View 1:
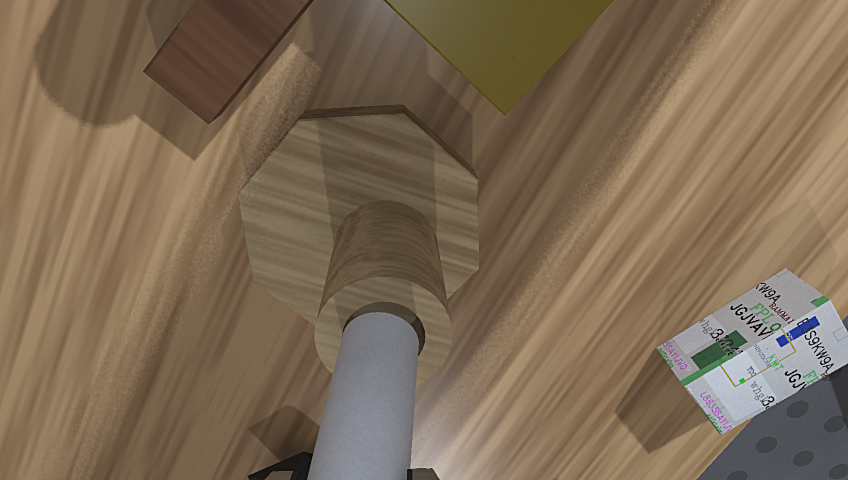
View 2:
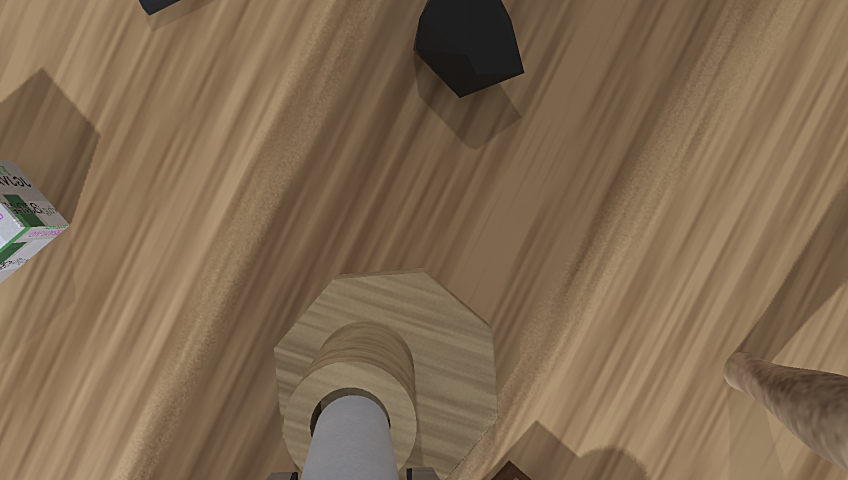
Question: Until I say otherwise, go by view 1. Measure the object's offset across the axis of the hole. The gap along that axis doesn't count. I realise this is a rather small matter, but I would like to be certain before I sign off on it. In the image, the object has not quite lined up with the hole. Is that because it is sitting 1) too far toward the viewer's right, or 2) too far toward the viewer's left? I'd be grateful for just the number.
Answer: 2

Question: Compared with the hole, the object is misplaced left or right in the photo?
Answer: Left

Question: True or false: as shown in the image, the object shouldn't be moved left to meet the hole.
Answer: True

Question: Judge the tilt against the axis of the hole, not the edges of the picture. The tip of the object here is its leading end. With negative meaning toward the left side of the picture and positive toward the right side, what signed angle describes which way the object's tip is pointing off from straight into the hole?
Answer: +5°

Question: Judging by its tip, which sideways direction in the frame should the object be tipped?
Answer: Left

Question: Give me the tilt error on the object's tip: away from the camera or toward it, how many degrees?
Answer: Toward the camera, 7°

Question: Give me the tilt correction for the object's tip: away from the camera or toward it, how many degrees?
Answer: Away from the camera, 7°

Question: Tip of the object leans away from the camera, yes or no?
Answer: No
